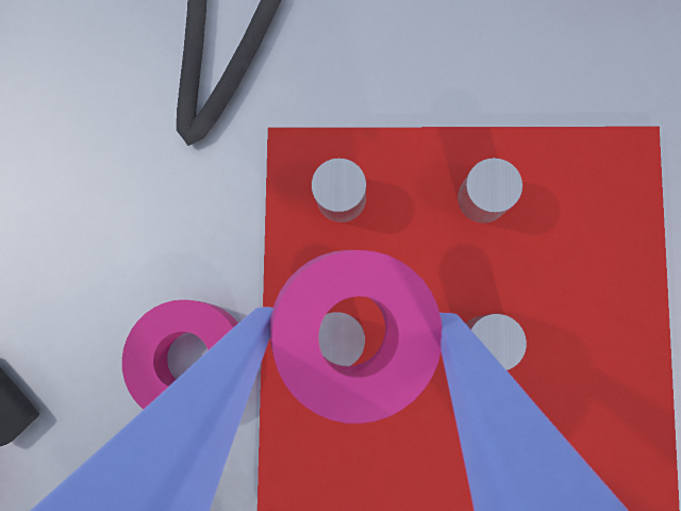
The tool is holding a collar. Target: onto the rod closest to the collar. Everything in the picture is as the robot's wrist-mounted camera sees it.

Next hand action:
Swing the collar's tail end 11° left and 7° up in the image, pivoting on its leading end. Shift the collar 4.8 mm left and 3.5 mm down in the image. Then push it straight on.

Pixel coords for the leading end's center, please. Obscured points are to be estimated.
(349, 329)

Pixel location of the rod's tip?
(336, 340)

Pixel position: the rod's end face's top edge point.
(336, 312)

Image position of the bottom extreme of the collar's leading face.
(347, 407)

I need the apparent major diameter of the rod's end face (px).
57 px

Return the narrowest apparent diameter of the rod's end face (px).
56 px

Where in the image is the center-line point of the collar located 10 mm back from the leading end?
(355, 334)

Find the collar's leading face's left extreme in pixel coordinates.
(269, 331)

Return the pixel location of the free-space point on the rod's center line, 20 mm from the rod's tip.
(333, 341)

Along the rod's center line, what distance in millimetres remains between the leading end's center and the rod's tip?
Hard to tell when looking along the axis: about 19 to 39 mm. A look from the side would help.

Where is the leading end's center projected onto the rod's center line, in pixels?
(329, 342)

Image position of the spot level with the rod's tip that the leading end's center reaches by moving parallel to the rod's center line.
(352, 329)
